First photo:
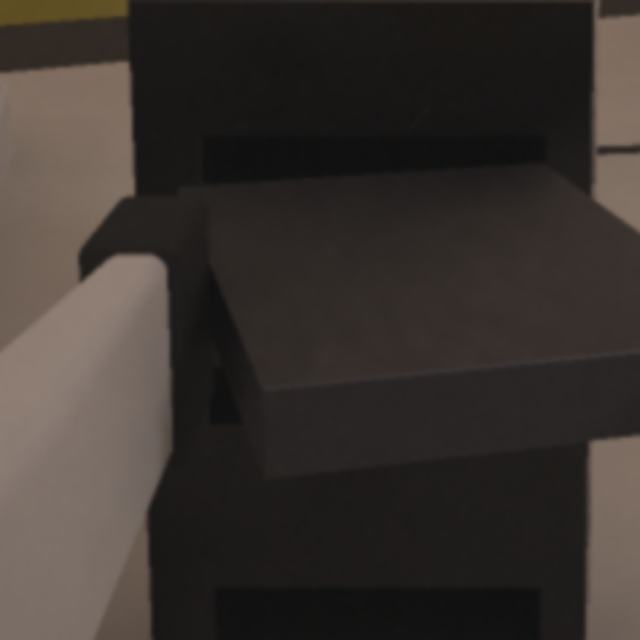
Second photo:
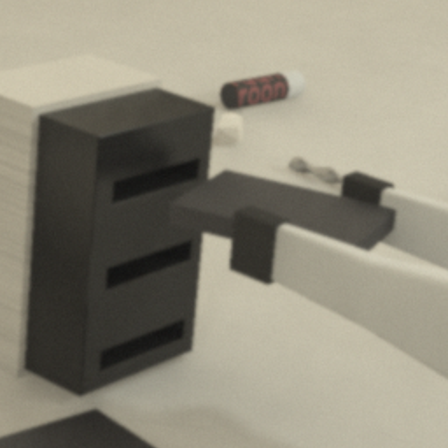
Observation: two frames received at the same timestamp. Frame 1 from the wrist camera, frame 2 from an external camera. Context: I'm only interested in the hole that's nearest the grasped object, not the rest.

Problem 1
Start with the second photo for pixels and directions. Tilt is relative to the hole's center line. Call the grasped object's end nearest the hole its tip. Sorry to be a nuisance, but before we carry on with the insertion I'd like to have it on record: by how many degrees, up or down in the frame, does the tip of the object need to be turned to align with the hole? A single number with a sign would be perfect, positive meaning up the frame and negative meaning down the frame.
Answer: +7°
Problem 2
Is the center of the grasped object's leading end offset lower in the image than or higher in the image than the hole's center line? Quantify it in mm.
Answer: 0 mm
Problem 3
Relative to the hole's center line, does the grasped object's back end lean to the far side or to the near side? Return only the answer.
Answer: Far side
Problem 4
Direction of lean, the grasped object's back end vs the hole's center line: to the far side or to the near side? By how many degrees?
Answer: Far side, 14 deg
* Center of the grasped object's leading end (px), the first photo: [365, 204]
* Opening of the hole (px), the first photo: [372, 167]
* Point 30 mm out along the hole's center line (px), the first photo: [355, 241]
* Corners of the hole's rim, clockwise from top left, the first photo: [200, 137], [544, 137], [543, 197], [202, 197]
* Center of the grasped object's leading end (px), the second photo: [197, 195]
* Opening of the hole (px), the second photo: [157, 180]
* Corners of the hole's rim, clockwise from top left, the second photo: [114, 182], [200, 158], [198, 179], [112, 204]
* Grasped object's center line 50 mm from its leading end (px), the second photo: [347, 231]
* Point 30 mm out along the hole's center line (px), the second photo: [229, 208]
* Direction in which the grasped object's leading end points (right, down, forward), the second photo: [-0.90, -0.21, 0.37]
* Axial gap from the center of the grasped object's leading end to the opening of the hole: 17 mm
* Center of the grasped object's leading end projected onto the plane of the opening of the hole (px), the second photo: [157, 180]
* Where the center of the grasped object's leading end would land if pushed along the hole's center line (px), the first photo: [374, 167]
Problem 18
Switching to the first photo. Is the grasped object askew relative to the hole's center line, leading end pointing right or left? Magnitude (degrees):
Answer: Left, 16 deg
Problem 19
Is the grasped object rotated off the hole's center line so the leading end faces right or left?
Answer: Left
